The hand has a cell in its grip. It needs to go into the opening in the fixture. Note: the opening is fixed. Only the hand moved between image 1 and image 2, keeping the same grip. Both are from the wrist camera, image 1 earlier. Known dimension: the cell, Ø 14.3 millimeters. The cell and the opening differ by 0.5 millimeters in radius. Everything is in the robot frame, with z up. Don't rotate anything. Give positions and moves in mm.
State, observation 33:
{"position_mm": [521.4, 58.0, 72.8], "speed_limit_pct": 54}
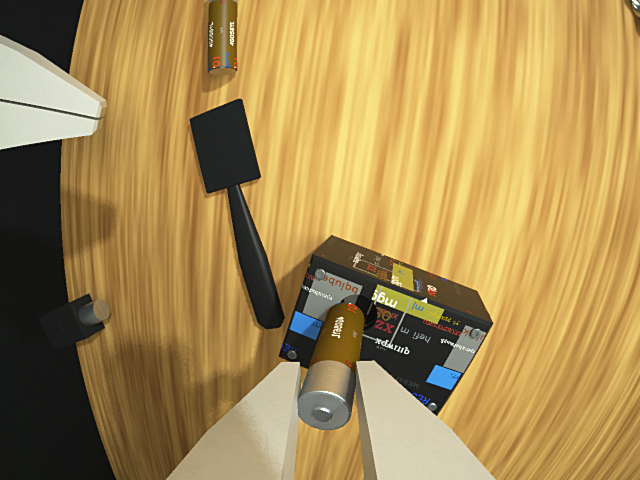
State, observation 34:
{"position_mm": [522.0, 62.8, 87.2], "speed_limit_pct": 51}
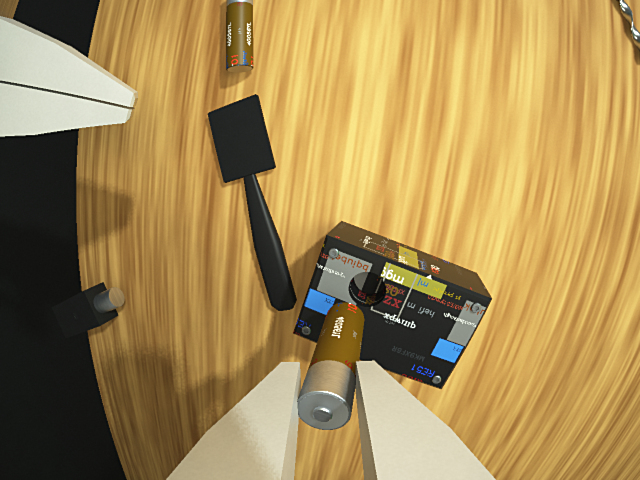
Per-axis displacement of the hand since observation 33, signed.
[0.6, 4.8, 14.4]
